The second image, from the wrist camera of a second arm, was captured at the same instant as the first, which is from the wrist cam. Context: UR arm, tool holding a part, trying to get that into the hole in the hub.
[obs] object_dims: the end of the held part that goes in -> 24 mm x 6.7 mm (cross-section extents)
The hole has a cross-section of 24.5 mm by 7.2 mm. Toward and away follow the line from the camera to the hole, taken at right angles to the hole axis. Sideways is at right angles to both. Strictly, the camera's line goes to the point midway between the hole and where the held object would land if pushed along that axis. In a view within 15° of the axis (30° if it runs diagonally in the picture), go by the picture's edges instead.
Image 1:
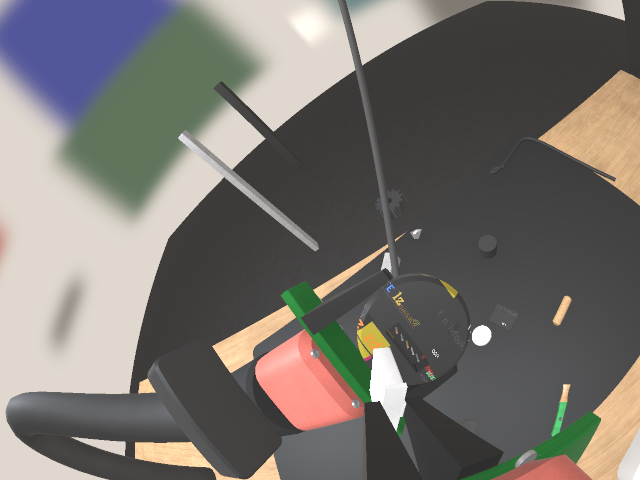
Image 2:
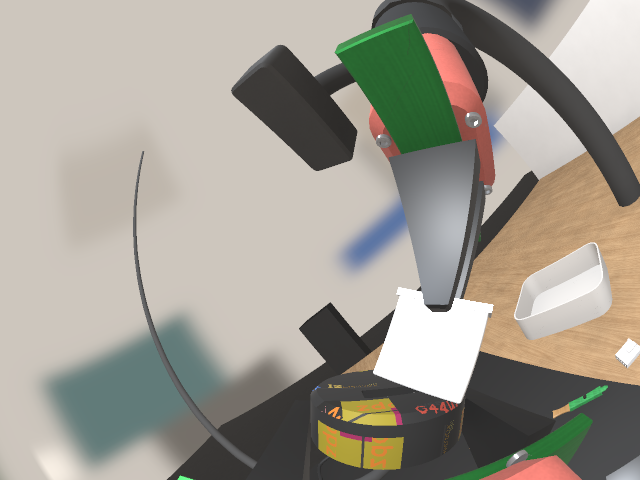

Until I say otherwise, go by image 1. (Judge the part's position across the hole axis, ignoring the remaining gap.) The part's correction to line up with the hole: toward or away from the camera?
Toward
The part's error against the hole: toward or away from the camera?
Away
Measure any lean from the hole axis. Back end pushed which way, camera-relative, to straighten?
Toward the camera.
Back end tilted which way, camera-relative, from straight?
Away from the camera.
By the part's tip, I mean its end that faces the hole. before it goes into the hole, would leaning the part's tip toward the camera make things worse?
yes
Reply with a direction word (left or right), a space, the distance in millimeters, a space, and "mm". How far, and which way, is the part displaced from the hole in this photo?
left 12.3 mm
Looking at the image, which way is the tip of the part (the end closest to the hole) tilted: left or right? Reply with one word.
left
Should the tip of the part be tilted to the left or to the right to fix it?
The tip should be tilted to the right.
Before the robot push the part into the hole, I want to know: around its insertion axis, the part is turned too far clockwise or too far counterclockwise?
Too far clockwise
